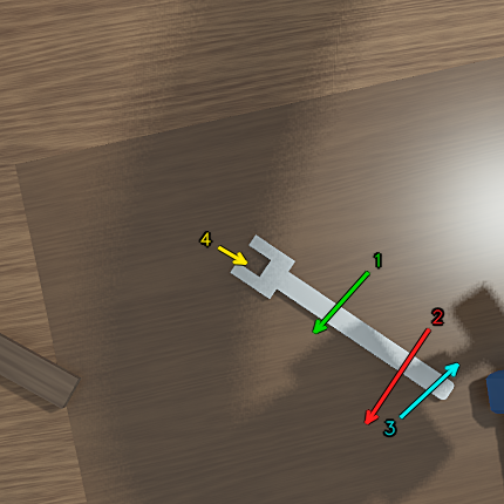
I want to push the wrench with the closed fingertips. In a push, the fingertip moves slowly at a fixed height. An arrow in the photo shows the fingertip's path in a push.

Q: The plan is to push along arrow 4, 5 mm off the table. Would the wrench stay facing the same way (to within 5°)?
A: Yes.
